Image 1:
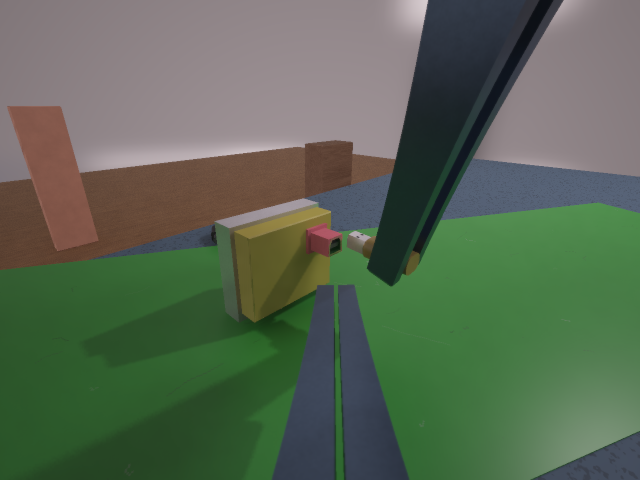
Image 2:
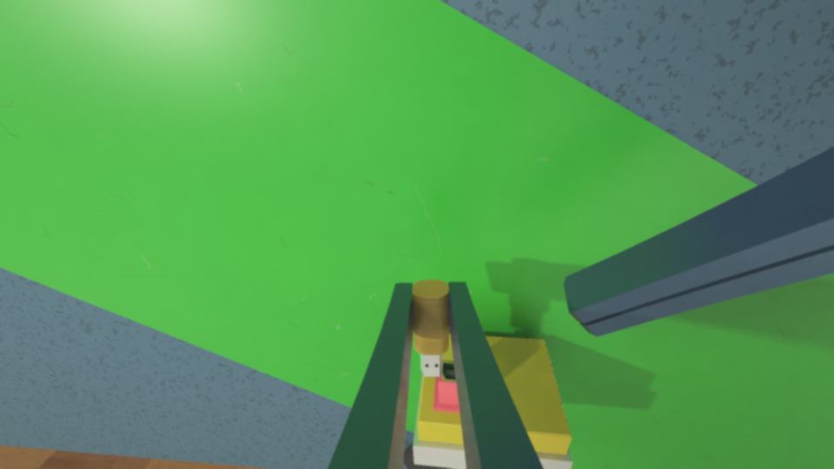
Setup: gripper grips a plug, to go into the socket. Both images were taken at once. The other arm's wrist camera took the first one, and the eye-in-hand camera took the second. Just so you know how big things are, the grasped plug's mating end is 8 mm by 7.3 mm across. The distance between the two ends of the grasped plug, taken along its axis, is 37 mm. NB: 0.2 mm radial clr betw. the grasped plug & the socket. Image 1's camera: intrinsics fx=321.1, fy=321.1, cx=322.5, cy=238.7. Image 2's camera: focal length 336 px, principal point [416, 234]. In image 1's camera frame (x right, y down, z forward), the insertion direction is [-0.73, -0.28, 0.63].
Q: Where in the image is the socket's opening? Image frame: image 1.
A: [335, 245]

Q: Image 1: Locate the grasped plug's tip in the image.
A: [351, 238]

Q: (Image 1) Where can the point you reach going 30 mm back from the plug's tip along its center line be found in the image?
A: [399, 258]

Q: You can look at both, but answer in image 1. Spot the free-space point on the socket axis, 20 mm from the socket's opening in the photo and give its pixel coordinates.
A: [365, 257]

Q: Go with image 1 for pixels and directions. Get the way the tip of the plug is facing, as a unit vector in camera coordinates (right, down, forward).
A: [-0.72, -0.33, 0.61]

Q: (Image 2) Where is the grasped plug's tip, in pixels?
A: [431, 368]

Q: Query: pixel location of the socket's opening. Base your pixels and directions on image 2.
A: [453, 371]

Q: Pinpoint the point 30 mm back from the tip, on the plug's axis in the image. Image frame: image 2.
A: [431, 305]

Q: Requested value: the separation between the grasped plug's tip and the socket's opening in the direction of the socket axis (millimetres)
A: 4 mm

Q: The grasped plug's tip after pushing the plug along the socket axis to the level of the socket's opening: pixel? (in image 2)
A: [431, 376]

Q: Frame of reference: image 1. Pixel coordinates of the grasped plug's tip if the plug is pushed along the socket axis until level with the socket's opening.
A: [345, 236]

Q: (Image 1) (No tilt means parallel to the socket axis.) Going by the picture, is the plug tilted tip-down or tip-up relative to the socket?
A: tip-up

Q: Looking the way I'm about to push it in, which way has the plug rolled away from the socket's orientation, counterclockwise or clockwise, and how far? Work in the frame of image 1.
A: Counterclockwise, 5°.

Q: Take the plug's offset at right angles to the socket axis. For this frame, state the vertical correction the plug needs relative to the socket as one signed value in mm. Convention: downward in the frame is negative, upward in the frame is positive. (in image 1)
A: -6 mm

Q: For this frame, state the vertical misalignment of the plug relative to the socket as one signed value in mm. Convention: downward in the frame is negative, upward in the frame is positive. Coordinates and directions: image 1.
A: +6 mm

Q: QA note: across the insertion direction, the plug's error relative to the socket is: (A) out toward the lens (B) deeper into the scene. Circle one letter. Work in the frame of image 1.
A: B

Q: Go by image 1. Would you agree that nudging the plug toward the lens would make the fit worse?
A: No
